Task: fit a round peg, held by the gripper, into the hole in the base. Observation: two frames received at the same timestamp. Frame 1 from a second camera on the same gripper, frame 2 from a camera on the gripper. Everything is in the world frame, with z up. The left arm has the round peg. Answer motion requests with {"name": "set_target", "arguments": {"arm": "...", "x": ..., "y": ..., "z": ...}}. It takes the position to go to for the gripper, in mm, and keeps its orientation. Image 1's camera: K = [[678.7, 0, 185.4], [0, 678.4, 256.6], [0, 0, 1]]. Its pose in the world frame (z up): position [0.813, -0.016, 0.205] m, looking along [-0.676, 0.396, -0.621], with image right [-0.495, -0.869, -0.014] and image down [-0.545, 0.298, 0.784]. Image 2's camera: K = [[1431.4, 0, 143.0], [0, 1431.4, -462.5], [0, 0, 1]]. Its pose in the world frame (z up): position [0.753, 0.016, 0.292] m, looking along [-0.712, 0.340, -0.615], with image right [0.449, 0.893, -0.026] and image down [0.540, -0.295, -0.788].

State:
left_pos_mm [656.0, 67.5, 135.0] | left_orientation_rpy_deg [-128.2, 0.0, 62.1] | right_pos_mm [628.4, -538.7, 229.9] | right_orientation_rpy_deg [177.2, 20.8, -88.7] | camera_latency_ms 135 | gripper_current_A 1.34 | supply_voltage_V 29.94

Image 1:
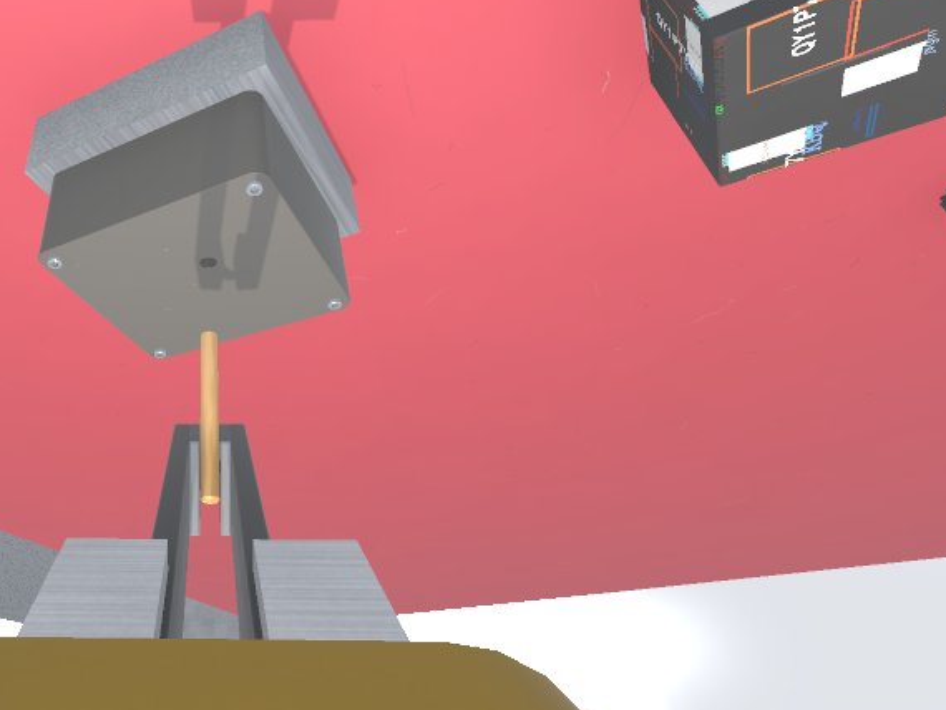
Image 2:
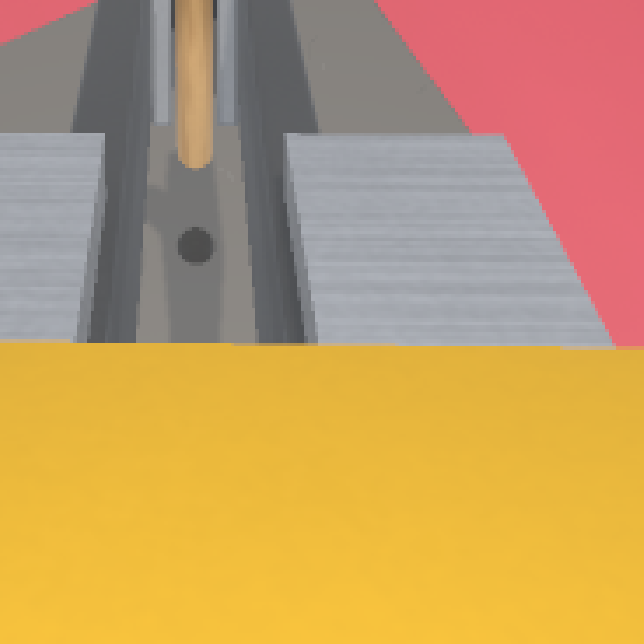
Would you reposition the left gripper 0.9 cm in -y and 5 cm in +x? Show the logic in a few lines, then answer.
Now at [656.0, 67.5, 135.0]
Move by [50.0, -9.0, 0.0]
x: 656.0 + 50.0 = 706.0
y: 67.5 - 9.0 = 58.5
z: 135.0 + 0.0 = 135.0
Answer: {"name": "set_target", "arguments": {"arm": "left", "x": 706.0, "y": 58.5, "z": 135.0}}

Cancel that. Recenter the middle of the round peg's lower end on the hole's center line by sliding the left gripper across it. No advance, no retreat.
{"name": "set_target", "arguments": {"arm": "left", "x": 655.9, "y": 67.6, "z": 135.0}}
